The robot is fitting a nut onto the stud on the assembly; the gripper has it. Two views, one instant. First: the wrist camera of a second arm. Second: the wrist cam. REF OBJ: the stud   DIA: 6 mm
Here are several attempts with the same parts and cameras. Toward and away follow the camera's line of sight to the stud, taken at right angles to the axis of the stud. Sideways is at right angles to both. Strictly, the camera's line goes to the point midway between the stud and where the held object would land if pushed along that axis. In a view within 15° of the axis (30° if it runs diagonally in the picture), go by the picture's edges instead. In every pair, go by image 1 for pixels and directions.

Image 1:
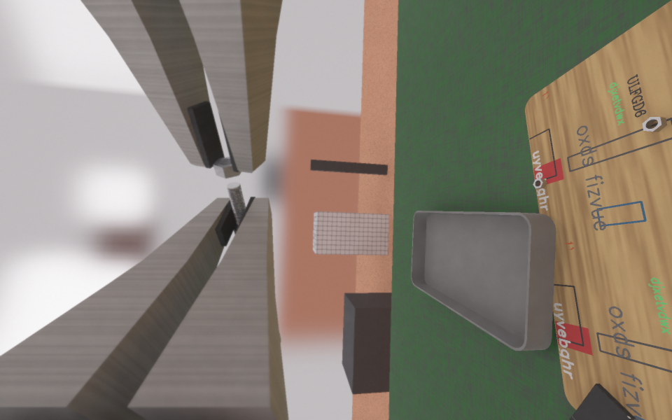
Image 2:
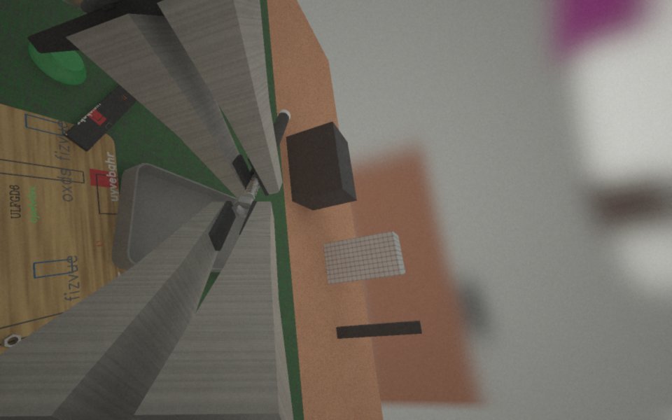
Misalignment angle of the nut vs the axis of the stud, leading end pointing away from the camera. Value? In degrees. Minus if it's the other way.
0
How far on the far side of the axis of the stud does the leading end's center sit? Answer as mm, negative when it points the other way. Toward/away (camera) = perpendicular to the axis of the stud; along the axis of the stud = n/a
0
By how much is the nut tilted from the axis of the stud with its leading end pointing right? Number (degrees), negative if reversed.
0
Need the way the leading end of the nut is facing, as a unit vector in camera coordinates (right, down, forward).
[0.00, 0.82, 0.58]

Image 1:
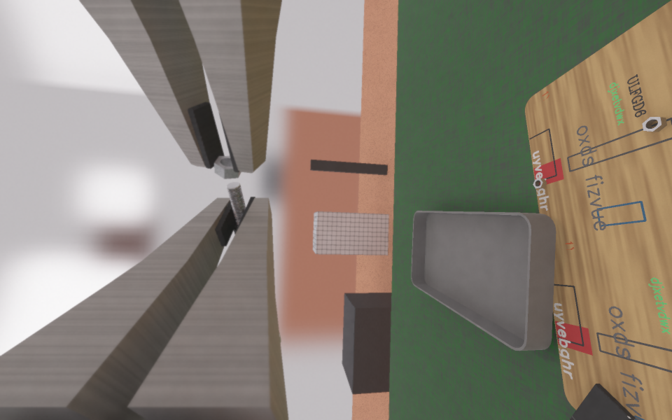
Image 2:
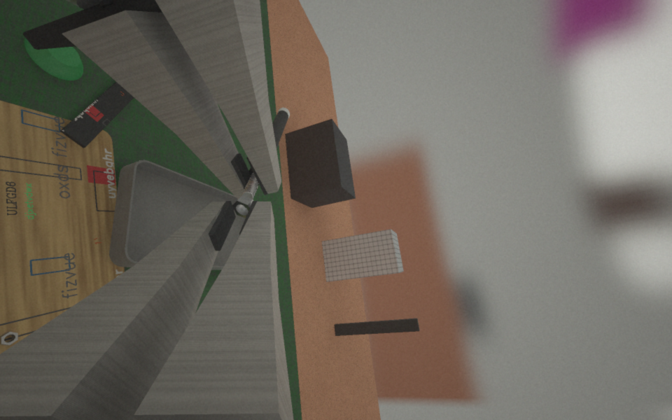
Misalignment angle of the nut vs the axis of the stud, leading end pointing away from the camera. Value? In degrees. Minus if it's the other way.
11
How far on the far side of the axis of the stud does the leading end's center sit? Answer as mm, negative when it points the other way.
1
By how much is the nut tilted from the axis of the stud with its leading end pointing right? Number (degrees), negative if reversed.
-12
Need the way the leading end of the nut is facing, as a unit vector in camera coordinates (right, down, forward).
[-0.26, 0.74, 0.62]
